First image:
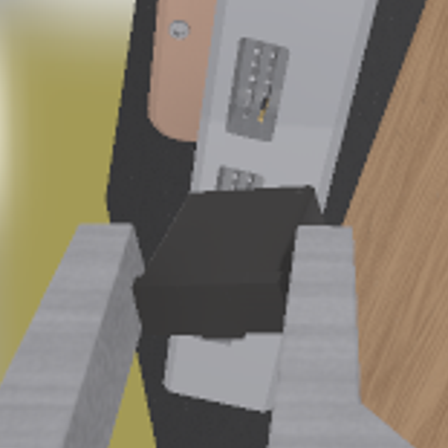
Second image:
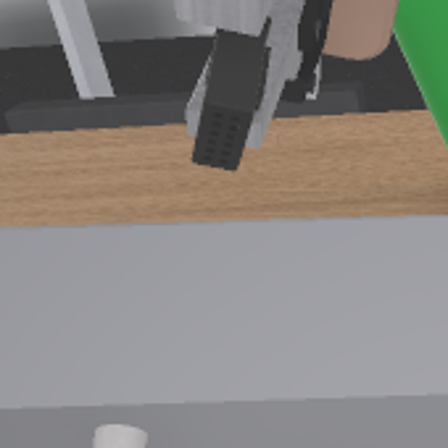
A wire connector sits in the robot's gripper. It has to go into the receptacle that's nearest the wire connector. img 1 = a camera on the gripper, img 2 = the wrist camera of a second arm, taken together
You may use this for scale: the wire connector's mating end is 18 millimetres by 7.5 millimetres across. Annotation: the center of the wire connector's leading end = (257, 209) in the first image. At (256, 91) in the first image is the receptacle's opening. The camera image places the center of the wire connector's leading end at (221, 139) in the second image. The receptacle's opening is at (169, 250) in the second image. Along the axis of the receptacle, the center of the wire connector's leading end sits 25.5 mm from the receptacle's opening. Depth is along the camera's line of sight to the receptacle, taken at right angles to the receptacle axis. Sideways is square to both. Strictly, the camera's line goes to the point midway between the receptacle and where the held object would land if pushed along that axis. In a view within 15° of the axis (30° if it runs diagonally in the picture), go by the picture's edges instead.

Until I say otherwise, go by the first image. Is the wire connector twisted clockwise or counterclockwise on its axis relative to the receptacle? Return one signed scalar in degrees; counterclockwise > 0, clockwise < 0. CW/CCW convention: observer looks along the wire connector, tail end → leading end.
-65.0
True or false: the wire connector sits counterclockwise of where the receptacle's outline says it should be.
False.
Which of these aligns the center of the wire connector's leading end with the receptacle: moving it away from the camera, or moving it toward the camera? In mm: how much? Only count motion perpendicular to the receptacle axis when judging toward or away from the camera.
0.5 mm toward
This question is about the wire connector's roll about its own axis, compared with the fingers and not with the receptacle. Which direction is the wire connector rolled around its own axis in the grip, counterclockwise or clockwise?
counterclockwise
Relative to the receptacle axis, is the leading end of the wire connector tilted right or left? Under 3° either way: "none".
right
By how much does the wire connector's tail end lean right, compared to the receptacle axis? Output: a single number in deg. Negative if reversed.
-5.7
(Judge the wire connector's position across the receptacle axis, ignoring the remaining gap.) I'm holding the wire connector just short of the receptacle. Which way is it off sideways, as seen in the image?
Right.
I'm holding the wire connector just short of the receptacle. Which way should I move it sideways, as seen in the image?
Left.
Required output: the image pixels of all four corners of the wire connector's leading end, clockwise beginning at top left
(188, 191), (314, 183), (327, 228), (205, 234)
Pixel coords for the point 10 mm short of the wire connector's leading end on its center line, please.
(234, 258)
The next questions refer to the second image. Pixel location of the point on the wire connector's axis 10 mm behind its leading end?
(230, 90)
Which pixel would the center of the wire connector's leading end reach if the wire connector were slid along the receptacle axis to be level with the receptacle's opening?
(190, 271)
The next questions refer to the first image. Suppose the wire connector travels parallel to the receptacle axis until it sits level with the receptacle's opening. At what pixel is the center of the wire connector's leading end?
(289, 105)
